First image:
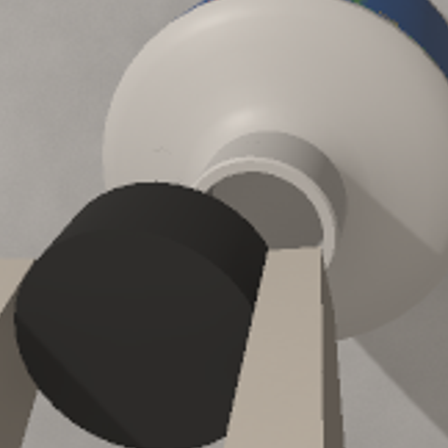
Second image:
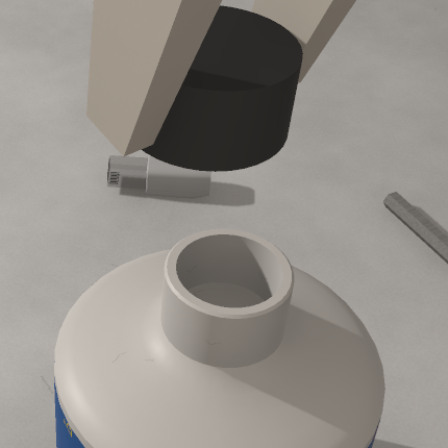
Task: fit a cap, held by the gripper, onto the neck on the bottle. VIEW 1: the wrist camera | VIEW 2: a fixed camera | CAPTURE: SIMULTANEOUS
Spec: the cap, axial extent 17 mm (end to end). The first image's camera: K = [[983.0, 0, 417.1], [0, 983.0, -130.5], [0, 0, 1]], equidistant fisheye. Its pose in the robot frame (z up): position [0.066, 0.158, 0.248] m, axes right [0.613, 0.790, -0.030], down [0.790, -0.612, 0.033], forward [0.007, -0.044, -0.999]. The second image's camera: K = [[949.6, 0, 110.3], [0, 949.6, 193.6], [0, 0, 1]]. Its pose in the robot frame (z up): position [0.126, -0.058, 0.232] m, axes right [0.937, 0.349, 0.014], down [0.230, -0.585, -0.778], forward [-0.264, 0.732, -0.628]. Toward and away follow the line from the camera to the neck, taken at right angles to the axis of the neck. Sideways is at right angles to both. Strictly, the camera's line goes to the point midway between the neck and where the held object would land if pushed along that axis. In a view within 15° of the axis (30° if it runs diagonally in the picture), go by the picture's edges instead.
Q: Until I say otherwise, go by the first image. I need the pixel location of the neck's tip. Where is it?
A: (257, 233)
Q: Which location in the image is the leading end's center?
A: (168, 289)
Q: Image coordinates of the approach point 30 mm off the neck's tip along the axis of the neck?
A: (220, 311)
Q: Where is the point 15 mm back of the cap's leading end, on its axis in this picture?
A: (141, 340)
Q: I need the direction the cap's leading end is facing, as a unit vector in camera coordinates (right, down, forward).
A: [-0.01, -0.03, 1.00]
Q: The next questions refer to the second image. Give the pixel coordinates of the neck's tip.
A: (229, 269)
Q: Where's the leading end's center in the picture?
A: (203, 122)
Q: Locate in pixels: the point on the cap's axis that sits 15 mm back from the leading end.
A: (212, 54)
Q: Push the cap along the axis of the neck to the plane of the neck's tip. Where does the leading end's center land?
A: (191, 261)
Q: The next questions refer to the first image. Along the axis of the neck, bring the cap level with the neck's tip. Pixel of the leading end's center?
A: (224, 198)
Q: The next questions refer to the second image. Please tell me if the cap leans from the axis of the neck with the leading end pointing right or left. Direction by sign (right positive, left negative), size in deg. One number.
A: -1.7
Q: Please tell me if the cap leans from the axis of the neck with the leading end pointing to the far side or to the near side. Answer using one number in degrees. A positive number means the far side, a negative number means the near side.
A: -1.5
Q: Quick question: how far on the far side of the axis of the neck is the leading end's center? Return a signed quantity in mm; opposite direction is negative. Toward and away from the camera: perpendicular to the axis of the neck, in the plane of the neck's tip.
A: +1.2
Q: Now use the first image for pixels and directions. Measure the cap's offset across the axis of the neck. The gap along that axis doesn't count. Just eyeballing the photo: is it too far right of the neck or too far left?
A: It's too far left.
